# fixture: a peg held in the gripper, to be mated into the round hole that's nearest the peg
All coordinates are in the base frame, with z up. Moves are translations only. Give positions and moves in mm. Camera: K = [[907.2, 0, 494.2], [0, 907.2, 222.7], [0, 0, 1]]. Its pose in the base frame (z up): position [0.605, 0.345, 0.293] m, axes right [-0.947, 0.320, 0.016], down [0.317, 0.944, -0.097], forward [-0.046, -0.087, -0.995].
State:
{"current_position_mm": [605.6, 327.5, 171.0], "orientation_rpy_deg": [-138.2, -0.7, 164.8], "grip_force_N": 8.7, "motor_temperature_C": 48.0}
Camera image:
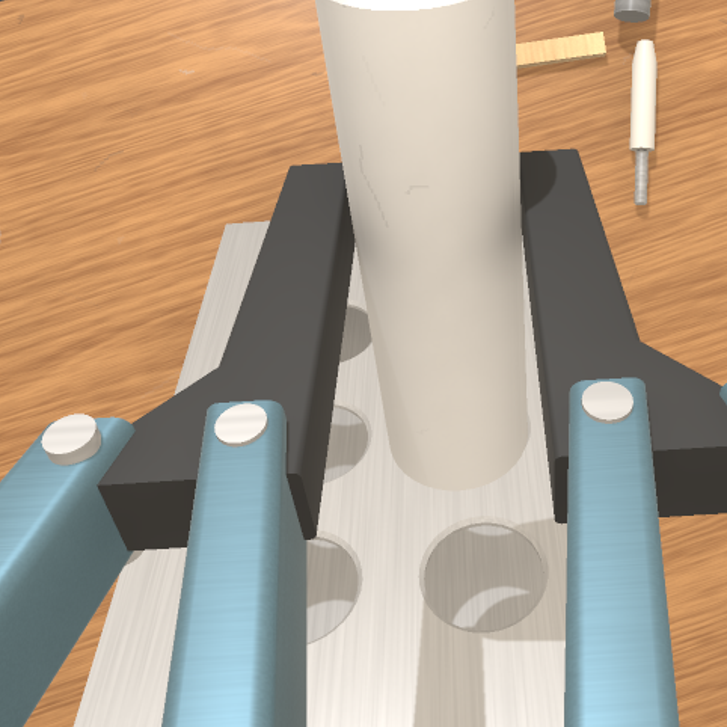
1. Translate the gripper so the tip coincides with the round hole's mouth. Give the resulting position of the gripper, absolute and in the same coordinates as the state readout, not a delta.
[610.8, 355.6, 142.1]
